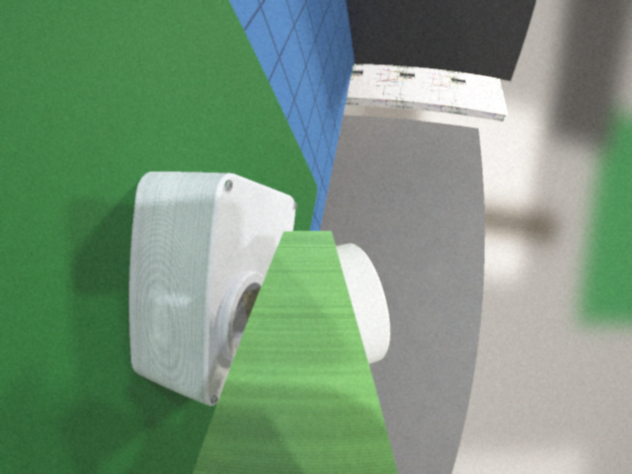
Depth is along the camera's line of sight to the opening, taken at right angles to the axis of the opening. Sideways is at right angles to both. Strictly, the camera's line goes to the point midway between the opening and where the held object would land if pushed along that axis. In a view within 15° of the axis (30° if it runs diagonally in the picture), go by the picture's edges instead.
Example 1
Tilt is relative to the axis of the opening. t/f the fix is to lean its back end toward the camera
true
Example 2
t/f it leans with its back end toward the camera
false
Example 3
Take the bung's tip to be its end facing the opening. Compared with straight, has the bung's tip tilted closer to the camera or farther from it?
Closer to the camera.
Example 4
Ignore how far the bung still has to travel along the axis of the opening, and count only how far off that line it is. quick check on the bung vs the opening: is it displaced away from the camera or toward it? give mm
toward the camera, 29.0 mm
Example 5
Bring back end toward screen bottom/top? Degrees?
Toward screen bottom, 25°
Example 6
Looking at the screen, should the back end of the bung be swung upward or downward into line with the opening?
downward
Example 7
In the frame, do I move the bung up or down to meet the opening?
up
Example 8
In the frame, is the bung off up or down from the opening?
down
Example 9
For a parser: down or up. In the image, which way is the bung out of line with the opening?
down
